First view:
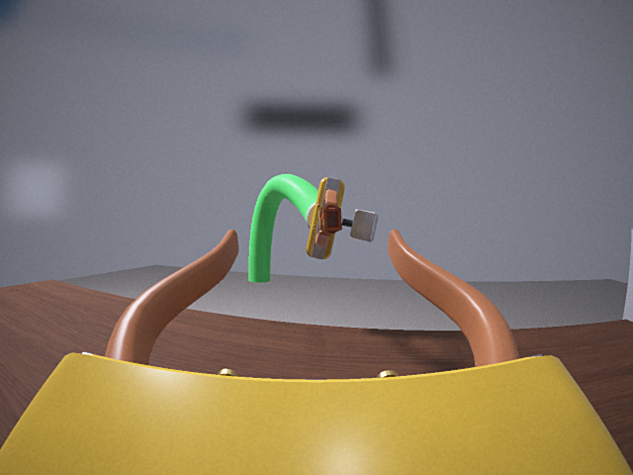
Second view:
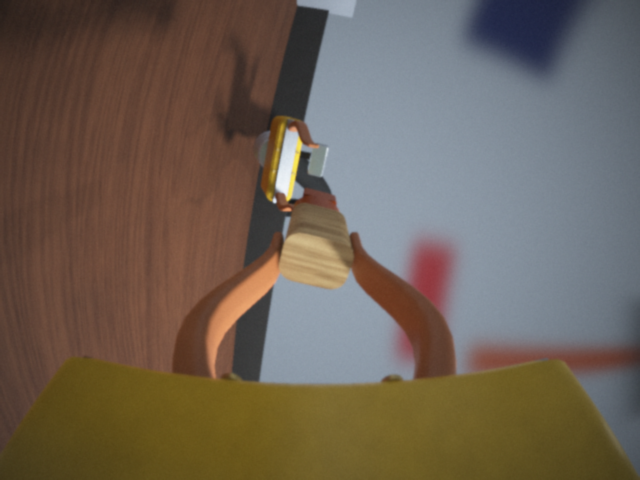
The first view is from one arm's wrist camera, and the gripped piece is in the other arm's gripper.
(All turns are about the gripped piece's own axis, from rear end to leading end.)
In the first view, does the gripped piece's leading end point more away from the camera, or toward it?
Toward
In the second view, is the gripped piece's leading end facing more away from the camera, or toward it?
Away
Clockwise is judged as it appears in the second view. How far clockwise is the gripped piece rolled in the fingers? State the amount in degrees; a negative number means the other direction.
+15
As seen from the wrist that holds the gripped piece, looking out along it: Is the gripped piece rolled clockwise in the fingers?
Yes
